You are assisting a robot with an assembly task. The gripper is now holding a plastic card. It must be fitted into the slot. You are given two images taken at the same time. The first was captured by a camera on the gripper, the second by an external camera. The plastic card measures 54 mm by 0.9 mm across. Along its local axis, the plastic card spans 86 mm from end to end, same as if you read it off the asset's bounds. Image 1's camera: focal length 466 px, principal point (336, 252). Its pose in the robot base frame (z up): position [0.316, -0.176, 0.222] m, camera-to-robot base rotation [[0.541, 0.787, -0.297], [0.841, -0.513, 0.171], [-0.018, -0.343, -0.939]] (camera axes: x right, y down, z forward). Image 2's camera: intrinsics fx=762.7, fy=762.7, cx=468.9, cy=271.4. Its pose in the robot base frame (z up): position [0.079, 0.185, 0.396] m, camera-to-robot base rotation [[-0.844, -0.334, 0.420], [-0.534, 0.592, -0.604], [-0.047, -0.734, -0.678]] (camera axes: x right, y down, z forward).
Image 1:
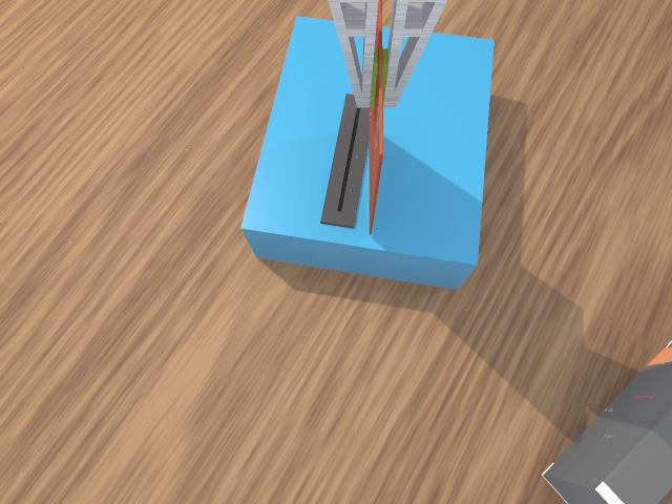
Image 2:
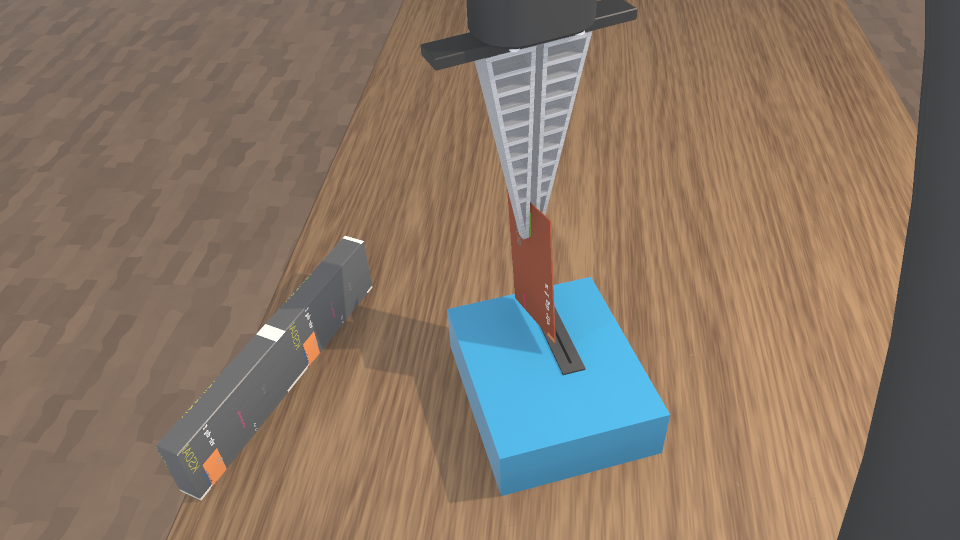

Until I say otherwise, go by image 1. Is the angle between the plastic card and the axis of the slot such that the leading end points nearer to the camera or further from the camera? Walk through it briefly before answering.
If it were straight, the plastic card would be seen about 30° from end-on
It's seen about 20° from end-on
Its tail end leans 30 - 20 = 10° nearer to the camera, so its leading end points further from the camera
Answer: further
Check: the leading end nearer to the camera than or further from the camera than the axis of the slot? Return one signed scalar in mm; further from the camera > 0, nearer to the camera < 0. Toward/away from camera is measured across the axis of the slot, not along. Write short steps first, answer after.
Image 1: leading end at (370, 173), slot at (349, 156)
Image 2: leading end at (534, 319), slot at (555, 331)
Let g be the gap along the axis, d the offset away from image 1's camera, and s the offset to the right in image 1
s ≈ 9.4 mm
In image 1 it looks -7.3 mm out along the axis: 0.52 g + 0.85 d - 0.04 s = -7.3
In image 2 it looks 6.9 mm out along the axis: 0.68 g - 0.65 d - 0.34 s = 6.9
Solving: g = 4.5 mm, d = -10.9 mm
Answer: -10.9
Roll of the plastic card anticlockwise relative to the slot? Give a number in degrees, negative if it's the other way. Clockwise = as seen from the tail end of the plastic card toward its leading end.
9
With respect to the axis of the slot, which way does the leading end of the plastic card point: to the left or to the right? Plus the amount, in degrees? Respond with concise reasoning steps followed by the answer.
Leading end at (370, 173)
50 mm back along its center line: (374, 119)
If it were straight, that would be at (377, 98)
The difference has a component of 1.9 px to the left
At about 3.04 px/mm, that's 1.9 / 3.04 = 0.6 mm
Its tail end leans asin(0.6 / 50) = 1° that way, so its leading end points to the right
Answer: 1° right
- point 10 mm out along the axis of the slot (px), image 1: (349, 144)
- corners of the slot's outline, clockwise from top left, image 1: (357, 107), (360, 107), (341, 210), (337, 209)
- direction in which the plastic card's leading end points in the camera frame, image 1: [0.04, 0.19, 0.98]
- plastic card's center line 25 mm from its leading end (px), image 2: (532, 287)
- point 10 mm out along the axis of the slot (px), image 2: (555, 320)
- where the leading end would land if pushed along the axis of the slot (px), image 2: (534, 324)
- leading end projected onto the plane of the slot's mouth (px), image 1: (369, 178)
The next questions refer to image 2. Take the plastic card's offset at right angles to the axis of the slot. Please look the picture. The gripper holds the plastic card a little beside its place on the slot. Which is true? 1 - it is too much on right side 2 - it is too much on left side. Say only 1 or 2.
2
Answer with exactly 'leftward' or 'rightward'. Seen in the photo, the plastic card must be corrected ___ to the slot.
rightward
